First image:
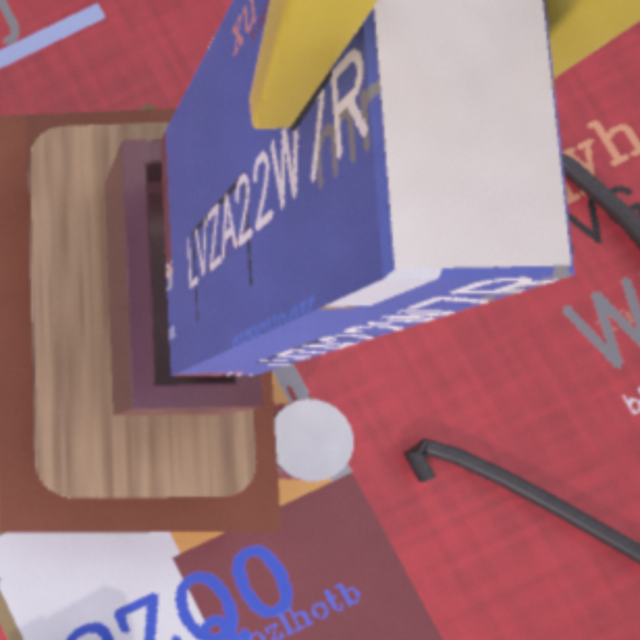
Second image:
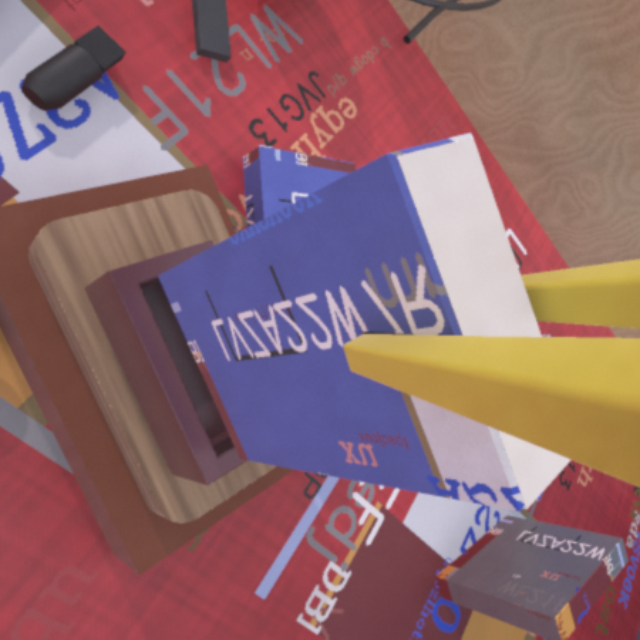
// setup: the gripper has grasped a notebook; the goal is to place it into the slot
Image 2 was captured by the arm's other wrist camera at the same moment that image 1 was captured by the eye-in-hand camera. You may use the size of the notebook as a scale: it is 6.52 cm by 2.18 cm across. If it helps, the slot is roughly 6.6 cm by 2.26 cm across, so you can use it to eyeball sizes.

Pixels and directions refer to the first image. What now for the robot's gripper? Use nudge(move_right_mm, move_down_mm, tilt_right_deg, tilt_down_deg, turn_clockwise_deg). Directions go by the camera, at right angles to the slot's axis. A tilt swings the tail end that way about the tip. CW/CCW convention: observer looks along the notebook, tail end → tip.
nudge(0.0, 0.0, 0, 0, 0)

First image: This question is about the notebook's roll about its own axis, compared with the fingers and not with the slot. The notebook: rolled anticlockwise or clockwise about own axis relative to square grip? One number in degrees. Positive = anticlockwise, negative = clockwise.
0.0
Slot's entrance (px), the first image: (191, 270)
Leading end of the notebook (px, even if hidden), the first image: (206, 255)
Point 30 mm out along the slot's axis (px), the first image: (219, 243)
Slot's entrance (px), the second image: (210, 358)
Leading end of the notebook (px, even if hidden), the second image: (229, 355)
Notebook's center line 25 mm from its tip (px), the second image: (262, 351)
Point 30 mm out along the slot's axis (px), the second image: (245, 353)
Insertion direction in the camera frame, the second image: [-0.67, 0.13, 0.73]
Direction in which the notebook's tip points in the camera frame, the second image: [-0.67, 0.13, 0.73]
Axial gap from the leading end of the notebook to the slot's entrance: 17 mm
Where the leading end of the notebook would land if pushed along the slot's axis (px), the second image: (210, 358)
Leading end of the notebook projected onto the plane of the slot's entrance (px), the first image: (191, 270)

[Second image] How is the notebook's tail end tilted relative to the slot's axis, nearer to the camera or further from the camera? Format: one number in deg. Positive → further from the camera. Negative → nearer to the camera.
0.0

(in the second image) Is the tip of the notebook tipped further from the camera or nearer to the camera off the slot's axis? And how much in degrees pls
0.0°
